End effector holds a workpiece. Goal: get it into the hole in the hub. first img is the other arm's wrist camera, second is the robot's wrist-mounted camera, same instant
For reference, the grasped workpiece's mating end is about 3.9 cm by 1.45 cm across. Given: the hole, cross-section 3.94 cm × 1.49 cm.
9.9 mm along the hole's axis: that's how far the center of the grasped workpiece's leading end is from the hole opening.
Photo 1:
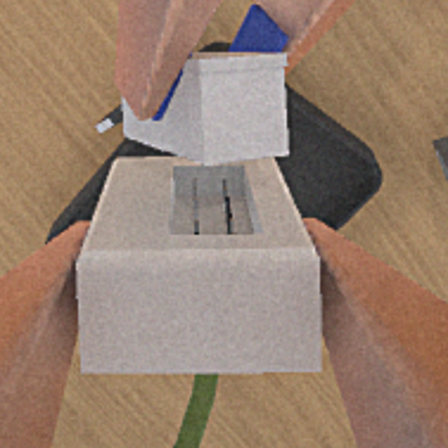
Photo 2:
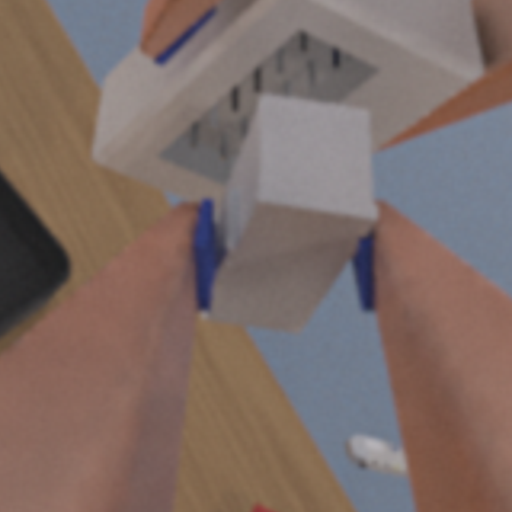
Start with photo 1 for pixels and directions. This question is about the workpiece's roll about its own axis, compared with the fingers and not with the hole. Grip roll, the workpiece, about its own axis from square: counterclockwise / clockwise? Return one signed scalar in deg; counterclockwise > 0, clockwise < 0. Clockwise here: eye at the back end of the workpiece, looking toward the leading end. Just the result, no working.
-14
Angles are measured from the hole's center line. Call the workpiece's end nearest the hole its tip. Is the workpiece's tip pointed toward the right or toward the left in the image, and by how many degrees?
Toward the right, 2°
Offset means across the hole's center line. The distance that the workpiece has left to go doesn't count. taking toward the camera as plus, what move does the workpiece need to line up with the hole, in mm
-2.3 mm
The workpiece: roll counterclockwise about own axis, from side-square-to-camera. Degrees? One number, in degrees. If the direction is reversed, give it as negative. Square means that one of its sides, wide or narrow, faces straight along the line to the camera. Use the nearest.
23
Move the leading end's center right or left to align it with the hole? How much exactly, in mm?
2.5 mm right
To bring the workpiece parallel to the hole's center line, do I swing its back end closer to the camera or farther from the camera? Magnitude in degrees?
5 degrees closer
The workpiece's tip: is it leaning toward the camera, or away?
toward
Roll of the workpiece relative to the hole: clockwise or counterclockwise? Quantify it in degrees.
23 degrees counterclockwise
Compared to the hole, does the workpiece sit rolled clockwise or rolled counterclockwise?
Counterclockwise
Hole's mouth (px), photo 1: [211, 195]
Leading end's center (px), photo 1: [196, 145]
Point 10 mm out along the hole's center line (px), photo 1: [210, 141]
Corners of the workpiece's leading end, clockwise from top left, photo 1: [124, 137], [190, 129], [288, 155], [205, 166]
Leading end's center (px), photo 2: [283, 169]
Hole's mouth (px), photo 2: [261, 116]
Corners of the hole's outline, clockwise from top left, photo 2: [155, 156], [299, 29], [381, 70], [229, 188]
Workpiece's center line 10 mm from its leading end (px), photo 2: [282, 232]
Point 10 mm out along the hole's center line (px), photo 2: [260, 170]
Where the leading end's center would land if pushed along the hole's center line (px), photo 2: [283, 115]
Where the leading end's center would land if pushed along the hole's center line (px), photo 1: [198, 199]
